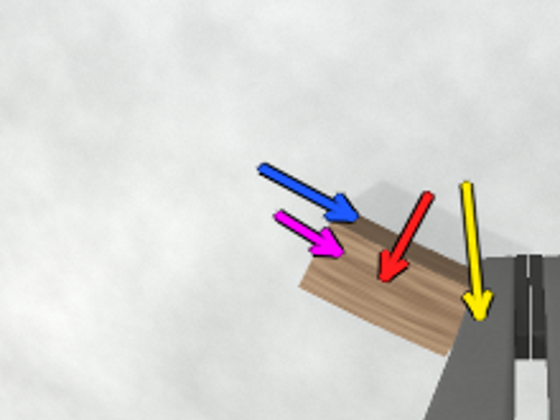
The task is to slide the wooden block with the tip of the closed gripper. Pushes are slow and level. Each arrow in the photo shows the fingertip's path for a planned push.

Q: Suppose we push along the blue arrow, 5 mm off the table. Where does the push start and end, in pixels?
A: From [262, 168] to [352, 216]

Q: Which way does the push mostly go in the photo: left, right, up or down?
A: right

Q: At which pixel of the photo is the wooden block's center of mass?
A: [392, 282]

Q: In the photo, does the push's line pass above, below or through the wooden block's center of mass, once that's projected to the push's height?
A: Above it

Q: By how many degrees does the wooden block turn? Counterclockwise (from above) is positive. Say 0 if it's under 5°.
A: -12
